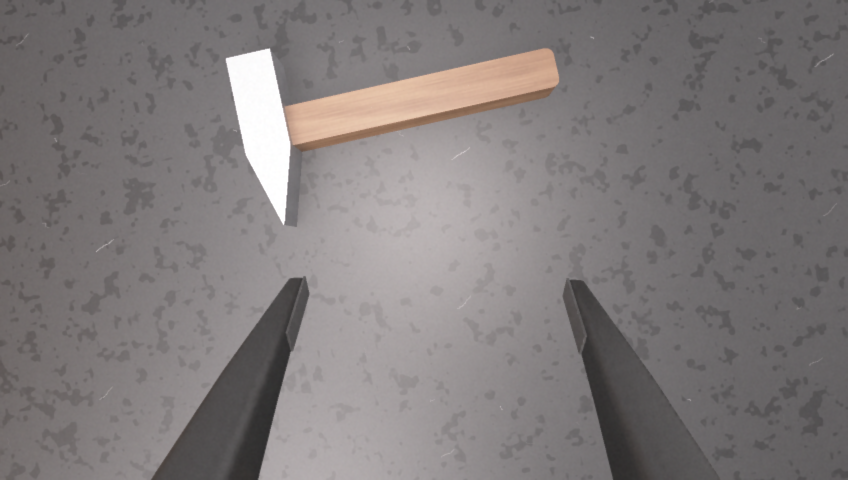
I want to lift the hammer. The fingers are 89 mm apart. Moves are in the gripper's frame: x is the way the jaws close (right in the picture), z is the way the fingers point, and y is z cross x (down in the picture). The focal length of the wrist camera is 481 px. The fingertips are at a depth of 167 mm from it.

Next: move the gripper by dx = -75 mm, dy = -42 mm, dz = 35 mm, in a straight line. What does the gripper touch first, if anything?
Nothing

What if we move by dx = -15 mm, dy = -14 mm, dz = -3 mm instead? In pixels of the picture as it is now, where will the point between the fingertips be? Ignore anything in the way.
(389, 261)

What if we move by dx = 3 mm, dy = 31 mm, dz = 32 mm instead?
(441, 286)
